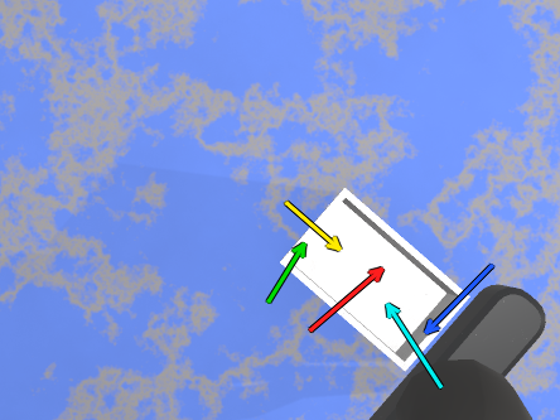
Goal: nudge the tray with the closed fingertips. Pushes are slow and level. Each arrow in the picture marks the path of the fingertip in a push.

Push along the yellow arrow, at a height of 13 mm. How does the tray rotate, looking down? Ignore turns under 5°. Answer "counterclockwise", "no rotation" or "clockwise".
no rotation
